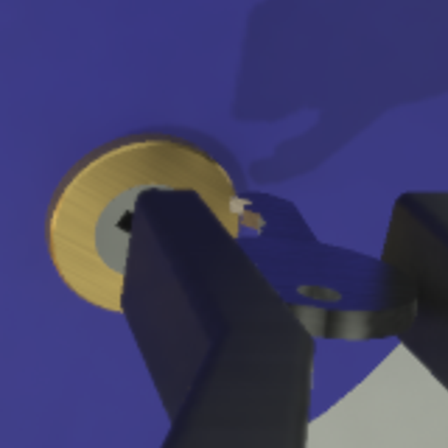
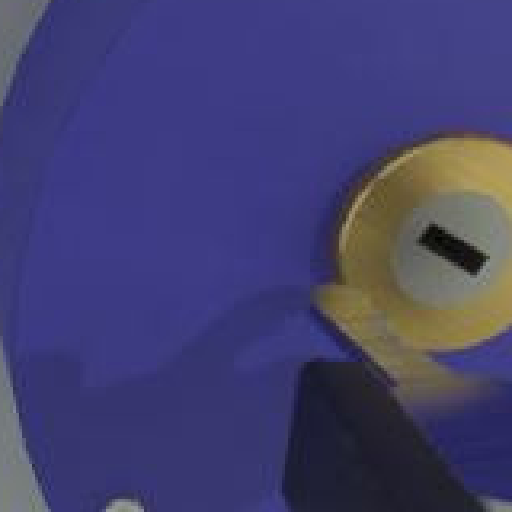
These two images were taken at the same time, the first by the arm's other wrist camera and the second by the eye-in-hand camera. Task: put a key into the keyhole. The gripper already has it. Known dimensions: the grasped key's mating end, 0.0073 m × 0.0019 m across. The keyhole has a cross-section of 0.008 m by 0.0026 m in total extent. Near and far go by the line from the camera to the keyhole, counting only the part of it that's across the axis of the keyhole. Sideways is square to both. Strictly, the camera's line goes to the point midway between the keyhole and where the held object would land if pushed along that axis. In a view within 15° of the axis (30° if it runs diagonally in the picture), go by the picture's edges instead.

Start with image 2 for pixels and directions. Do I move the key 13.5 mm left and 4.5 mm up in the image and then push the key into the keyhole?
No. That move goes the wrong way. Swing the key's rear end 13 deg left and 7 deg up in the image, pivoting on its leading end. Turn it 28 deg clockwise, as seen from its rear end. Move the key 13.5 mm right and 4.5 mm up in the image. Then guide it straight in.
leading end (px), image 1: (256, 199)
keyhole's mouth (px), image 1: (146, 231)
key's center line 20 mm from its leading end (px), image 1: (286, 252)
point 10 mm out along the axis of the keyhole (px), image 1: (171, 268)
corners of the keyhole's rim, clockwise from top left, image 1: (126, 209), (177, 236), (165, 252), (114, 226)
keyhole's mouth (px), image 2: (453, 249)
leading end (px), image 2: (325, 292)
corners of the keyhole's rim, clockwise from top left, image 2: (431, 221), (489, 256), (474, 276), (416, 242)
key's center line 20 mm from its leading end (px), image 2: (433, 391)
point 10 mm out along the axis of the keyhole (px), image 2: (492, 283)
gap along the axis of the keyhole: 0.5 mm
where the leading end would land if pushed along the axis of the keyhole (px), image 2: (323, 290)
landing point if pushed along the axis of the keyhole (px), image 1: (255, 197)

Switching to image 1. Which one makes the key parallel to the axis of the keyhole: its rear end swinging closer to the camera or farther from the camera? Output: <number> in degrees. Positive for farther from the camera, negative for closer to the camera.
14
